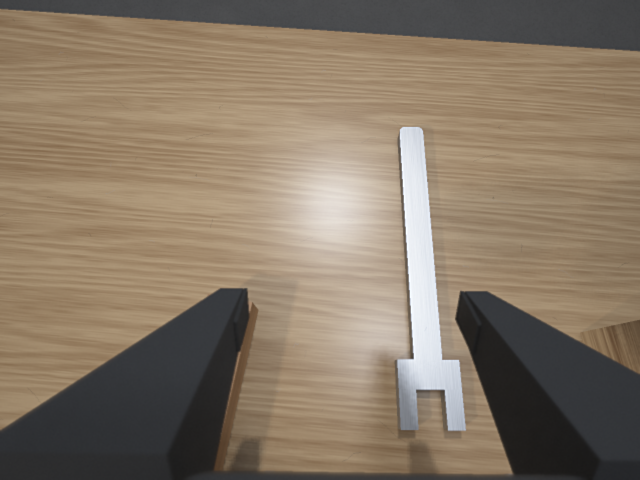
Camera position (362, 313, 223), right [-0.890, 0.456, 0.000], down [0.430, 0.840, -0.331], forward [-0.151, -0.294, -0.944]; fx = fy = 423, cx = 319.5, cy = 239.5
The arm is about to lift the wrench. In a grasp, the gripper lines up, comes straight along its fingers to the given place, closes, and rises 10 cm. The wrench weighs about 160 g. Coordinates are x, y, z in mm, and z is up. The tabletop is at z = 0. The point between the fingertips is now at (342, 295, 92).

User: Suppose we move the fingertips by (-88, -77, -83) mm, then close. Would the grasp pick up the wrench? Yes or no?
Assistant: Yes

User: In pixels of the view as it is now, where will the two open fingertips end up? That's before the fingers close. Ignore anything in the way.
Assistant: (356, 143) and (468, 144)

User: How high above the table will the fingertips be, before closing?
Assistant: 10 mm

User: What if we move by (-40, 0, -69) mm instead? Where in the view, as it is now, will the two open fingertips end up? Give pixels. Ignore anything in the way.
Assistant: (347, 292) and (482, 294)

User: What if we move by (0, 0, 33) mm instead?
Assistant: (226, 275) and (499, 279)
